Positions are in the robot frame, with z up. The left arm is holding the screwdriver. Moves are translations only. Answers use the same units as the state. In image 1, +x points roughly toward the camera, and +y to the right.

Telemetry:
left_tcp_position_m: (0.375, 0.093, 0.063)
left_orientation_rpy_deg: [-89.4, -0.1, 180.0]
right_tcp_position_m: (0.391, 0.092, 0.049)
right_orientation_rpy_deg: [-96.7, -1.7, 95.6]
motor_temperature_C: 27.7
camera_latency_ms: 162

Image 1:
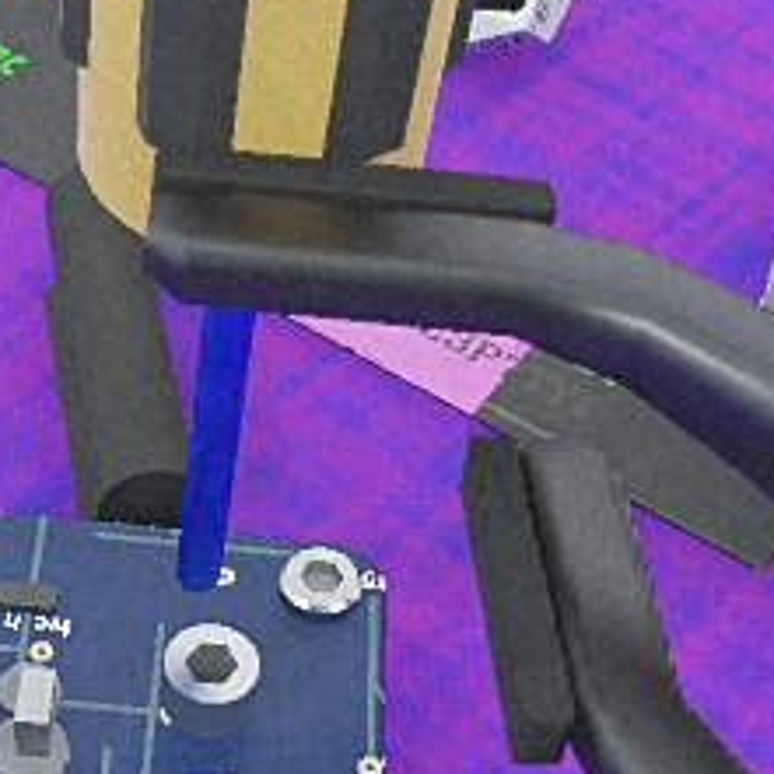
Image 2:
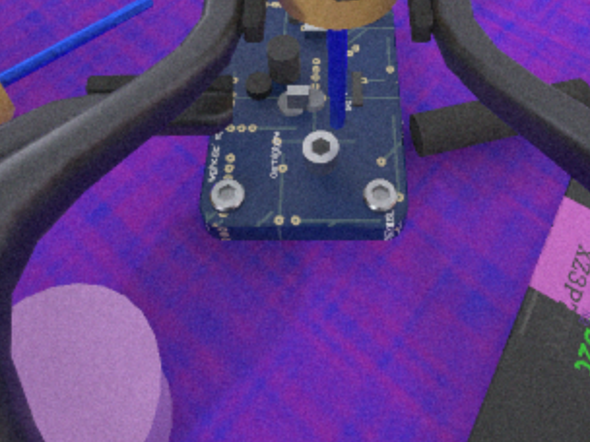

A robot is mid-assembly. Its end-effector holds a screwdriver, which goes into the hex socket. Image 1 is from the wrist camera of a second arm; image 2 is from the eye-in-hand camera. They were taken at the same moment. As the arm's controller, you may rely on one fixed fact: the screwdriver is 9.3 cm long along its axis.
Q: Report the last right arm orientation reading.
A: [-96.7, -1.7, 95.6]

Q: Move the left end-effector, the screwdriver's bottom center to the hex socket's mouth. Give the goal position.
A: (0.378, 0.095, 0.057)
